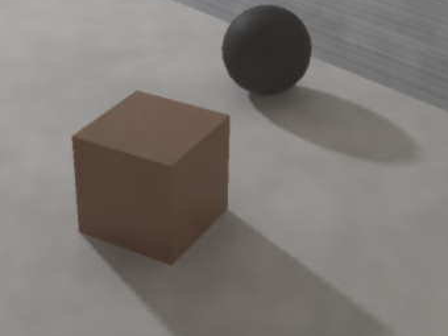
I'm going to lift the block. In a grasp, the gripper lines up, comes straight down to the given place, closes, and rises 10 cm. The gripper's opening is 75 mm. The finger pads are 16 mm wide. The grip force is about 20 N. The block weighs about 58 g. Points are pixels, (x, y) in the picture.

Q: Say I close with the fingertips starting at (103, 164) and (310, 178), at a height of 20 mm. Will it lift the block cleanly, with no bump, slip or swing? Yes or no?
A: No
